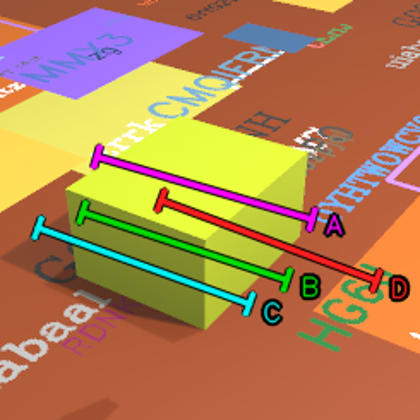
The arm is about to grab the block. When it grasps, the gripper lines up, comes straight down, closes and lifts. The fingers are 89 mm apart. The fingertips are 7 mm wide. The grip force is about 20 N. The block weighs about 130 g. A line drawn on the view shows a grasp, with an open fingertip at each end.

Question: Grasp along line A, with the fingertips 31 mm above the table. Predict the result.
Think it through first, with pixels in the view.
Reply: Open fingertips: (96, 156) and (312, 219)
Way in: clear.
The fingers overlap it by 6 mm from their tips.
Width at the pads: 57 mm
Once gripped, the pads press on it head-on.
Weight: about 130 g
Center of mass: (191, 214), 1 mm horizontally from the middle of where it's gripped
The pads can hold that.
Answer: It's held firmly, and lifts cleanly.
